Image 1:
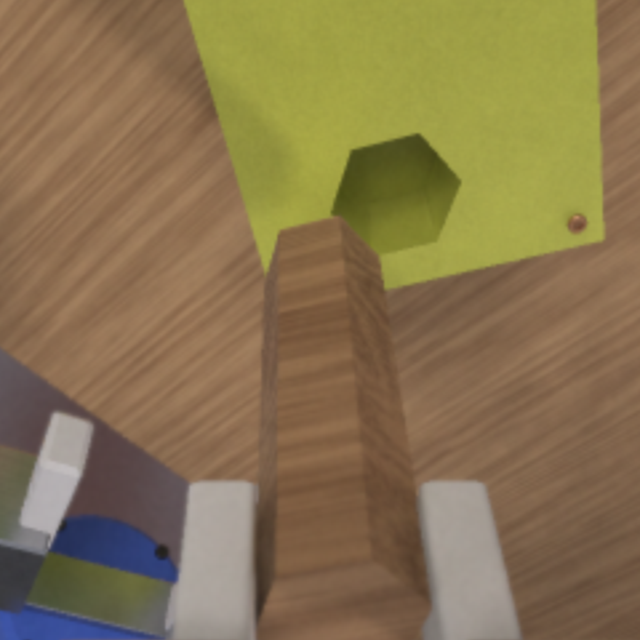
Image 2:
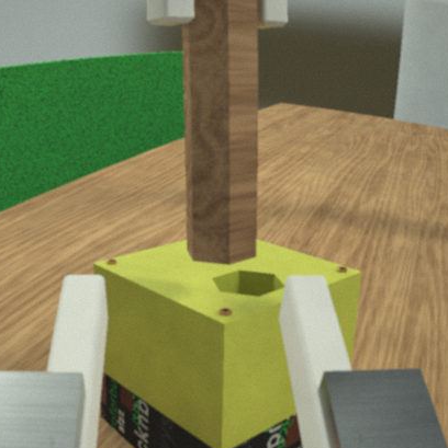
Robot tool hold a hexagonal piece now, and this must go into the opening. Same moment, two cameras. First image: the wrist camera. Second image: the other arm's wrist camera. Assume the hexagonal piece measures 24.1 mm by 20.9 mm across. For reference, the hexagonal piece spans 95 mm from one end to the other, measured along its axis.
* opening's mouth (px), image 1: (395, 197)
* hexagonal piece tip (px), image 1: (321, 269)
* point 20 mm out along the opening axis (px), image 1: (404, 241)
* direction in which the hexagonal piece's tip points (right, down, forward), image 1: [0.00, -0.67, 0.74]
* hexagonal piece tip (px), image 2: (220, 253)
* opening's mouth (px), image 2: (248, 282)
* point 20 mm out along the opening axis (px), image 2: (249, 229)
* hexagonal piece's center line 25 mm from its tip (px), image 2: (220, 179)
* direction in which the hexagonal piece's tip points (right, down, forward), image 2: [0.03, 0.93, 0.37]
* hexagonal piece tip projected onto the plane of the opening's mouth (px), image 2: (220, 297)
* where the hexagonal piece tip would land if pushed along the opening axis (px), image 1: (319, 234)

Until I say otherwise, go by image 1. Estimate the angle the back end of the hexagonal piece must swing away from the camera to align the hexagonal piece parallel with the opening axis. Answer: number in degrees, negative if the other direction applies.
0.0

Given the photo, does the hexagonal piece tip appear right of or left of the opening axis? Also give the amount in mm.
left, 16.9 mm

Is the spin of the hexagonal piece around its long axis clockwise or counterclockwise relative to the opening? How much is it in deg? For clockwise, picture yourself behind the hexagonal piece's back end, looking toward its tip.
counterclockwise, 0.2 degrees

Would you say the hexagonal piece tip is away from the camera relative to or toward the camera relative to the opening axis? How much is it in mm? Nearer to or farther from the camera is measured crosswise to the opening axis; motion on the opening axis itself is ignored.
away, 5.4 mm

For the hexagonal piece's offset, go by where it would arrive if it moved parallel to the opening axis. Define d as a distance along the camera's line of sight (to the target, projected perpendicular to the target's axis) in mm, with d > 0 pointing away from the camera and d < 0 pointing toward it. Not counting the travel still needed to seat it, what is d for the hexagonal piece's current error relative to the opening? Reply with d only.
5.4

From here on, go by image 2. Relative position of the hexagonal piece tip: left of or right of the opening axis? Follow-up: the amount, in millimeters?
left, 9.7 mm
